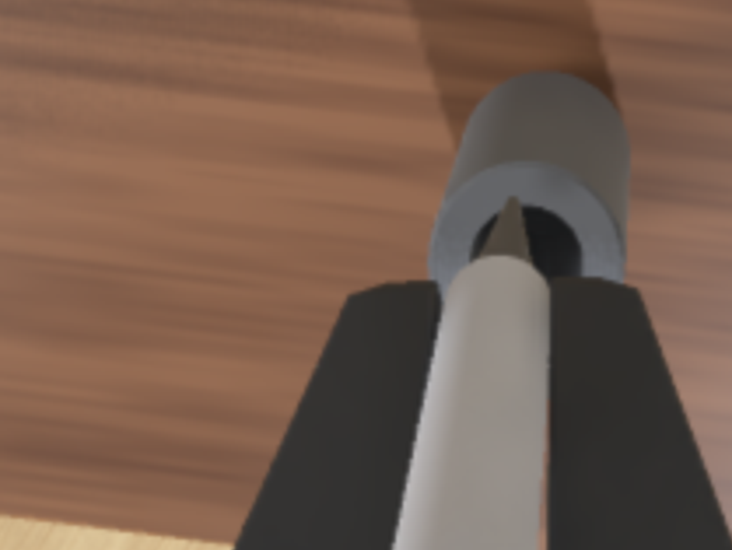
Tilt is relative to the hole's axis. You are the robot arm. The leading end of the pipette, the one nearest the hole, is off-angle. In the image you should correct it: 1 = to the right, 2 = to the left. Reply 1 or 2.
1
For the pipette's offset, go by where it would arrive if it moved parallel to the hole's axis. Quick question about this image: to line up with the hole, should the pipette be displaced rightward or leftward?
It should be displaced rightward.
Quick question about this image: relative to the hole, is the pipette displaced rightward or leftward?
It's displaced leftward.
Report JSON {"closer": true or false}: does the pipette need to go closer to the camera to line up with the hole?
{"closer": false}
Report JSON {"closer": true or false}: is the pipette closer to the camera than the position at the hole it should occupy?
{"closer": true}
